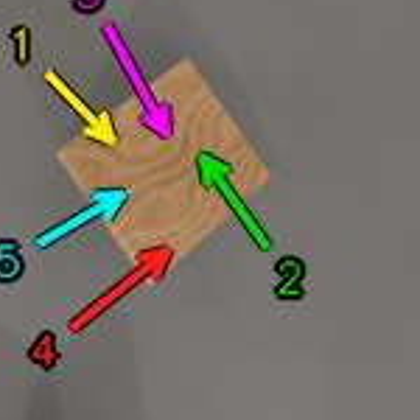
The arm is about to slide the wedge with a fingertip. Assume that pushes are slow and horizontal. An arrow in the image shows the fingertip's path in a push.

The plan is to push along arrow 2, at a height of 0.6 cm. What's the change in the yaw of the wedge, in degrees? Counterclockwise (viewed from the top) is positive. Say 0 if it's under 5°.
36

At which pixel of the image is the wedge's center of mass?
[149, 177]

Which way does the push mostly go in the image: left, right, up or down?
up

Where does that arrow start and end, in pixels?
From [266, 245] to [203, 158]
